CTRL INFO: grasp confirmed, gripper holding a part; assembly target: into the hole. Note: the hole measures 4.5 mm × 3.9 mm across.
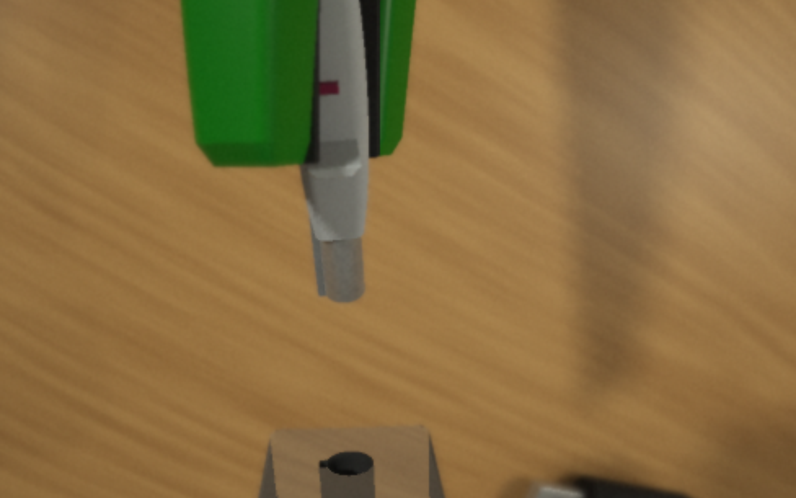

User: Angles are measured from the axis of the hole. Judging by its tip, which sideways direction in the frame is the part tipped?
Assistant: Right
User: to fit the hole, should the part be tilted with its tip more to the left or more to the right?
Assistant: left
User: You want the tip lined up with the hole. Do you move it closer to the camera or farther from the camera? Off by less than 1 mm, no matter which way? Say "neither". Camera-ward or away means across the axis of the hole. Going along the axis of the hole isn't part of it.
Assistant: Closer
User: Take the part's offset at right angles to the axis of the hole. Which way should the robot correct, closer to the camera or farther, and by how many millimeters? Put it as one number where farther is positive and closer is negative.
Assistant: -10 mm
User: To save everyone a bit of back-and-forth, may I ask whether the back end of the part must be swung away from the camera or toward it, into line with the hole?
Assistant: Away
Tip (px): (345, 291)
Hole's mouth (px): (350, 463)
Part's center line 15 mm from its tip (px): (331, 134)
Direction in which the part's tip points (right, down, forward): [0.01, 0.87, 0.49]
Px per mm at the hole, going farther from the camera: 6.3
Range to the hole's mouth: 5.7 cm
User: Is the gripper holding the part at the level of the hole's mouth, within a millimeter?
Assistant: No
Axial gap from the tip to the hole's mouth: 12 mm
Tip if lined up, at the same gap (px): (343, 331)
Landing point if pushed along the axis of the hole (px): (349, 408)
